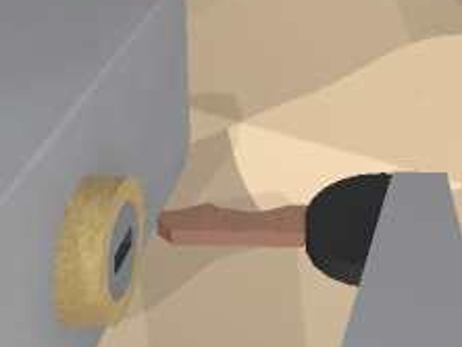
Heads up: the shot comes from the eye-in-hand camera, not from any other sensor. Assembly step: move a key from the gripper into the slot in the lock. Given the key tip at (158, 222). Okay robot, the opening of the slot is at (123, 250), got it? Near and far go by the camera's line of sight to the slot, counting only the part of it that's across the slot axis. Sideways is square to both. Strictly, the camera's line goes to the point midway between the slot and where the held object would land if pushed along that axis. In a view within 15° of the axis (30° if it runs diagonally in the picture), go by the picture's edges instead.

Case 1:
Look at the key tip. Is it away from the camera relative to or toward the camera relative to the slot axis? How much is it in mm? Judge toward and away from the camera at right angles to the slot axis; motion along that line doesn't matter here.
away, 13.6 mm
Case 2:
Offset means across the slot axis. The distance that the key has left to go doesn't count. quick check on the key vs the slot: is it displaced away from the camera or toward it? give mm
away from the camera, 13.6 mm
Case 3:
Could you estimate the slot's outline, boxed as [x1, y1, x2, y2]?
[113, 223, 132, 277]
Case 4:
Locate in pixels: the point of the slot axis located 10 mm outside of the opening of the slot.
(194, 252)
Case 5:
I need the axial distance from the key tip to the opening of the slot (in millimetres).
1.1 mm
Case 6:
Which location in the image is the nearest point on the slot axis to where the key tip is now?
(130, 250)
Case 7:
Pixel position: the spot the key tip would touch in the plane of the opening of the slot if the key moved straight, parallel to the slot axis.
(152, 222)
